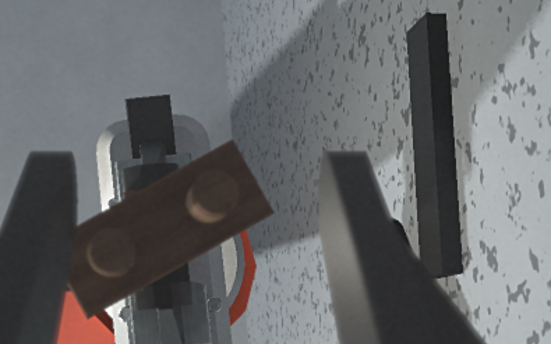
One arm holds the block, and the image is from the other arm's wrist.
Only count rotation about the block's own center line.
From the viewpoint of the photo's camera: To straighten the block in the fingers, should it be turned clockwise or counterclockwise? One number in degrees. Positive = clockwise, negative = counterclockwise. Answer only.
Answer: +23
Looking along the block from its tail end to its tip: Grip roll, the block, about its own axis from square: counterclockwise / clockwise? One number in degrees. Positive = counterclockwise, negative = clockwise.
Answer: -23
